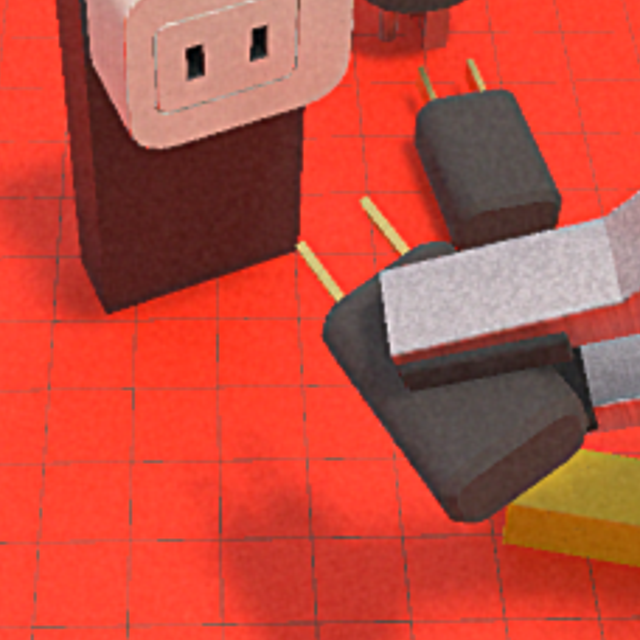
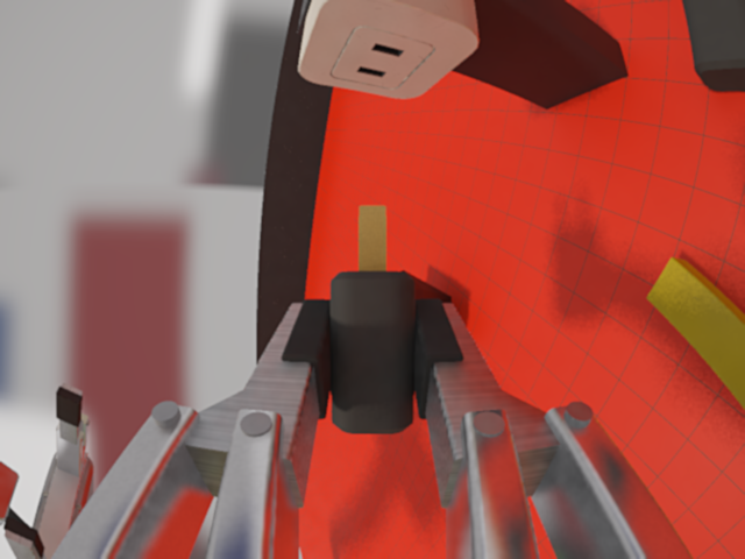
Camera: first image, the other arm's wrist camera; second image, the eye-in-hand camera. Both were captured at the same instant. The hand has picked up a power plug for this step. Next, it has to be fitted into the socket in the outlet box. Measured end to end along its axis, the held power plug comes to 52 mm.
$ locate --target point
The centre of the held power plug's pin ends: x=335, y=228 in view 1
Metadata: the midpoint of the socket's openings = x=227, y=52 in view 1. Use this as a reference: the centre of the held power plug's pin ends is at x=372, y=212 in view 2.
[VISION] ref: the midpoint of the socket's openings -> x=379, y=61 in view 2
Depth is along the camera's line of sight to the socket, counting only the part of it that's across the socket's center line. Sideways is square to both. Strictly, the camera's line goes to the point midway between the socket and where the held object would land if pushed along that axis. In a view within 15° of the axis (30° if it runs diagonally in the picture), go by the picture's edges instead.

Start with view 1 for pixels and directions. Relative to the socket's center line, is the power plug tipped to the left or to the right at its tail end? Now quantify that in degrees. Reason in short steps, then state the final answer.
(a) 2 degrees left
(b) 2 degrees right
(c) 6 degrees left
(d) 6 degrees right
Tip at x=335, y=228
50 mm back along its center line: x=513, y=459
If it were straight, that would be at x=483, y=472
The difference has a component of 32.6 px to the right
At about 6.84 px/mm, that's 32.6 / 6.84 = 4.8 mm
Its tail end leans asin(4.8 / 50) = 6° that way, so its tip points to the left
Final answer: d

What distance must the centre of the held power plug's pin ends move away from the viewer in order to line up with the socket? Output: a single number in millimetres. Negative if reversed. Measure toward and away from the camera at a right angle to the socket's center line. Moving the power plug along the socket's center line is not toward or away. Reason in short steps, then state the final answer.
View 1: tip at x=335, y=228, socket at x=227, y=52
View 2: tip at x=372, y=212, socket at x=379, y=61
Let g be the gap along the axis, d the offset away from view 1's camera, and s the offset to the right in view 1
s ≈ 0.1 mm
In view 1 it looks 34.0 mm out along the axis: 0.75 g + 0.66 d = 34.0
In view 2 it looks -0.1 mm across the axis (right is positive): 1.0 d - 0.03 s = -0.1
Solving: g = 45.4 mm, d = -0.1 mm
Final answer: 0.1

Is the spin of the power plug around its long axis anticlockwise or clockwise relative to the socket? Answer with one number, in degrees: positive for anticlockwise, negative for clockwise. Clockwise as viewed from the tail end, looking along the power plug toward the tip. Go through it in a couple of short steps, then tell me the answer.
Across its tip, its midline runs from x=300, y=253 to x=370, y=203
Matched to the socket, that would run from x=298, y=244 to x=371, y=212
So it's rolled about 20° anticlockwise
Final answer: 20

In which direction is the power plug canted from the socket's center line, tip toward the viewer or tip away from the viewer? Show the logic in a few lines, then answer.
If it were straight, the power plug would be seen about 56° from end-on
It's seen about 58° from end-on
Its tail end leans 58 - 56 = 2° away from the viewer, so its tip points toward the viewer
Final answer: Toward

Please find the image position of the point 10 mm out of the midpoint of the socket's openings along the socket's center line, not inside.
x=249, y=88

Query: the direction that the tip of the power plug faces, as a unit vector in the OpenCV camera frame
[-0.48, -0.62, 0.61]

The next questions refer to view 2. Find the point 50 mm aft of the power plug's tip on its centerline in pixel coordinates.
x=372, y=411

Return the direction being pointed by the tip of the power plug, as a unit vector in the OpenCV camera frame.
[0.00, -1.00, 0.07]

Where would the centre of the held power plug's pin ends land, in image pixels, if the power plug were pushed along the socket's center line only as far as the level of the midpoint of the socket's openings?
x=378, y=61

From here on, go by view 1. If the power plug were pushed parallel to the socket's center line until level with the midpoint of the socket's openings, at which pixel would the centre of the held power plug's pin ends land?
x=227, y=52

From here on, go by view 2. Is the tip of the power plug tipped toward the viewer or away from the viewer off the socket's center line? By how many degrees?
Away, 6 degrees

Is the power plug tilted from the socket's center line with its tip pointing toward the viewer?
No
